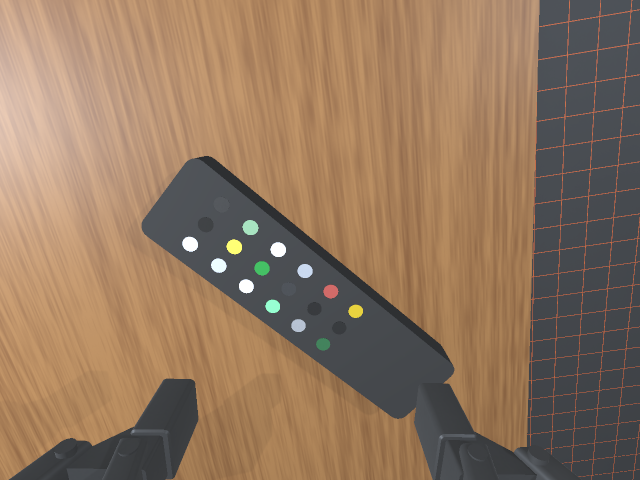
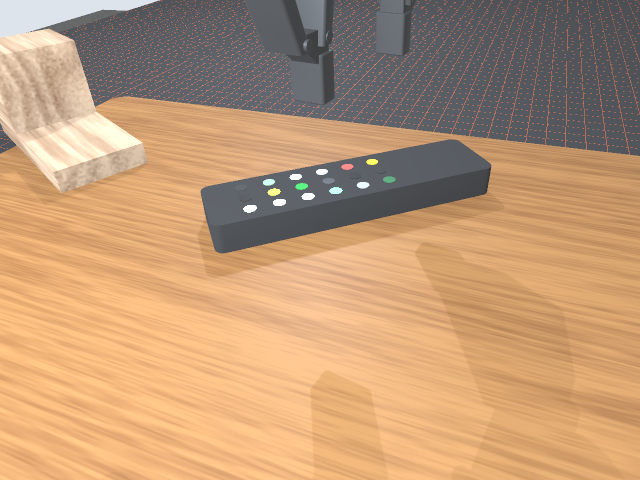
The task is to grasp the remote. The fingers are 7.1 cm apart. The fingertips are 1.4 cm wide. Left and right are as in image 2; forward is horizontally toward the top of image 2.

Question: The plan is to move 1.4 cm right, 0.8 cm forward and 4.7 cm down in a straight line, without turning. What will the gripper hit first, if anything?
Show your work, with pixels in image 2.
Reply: Path of the gripper's tip: (357, 73) to (380, 151)
Height above the table: 7.7 cm to 3.0 cm
Nothing is in the way.
Answer: Nothing
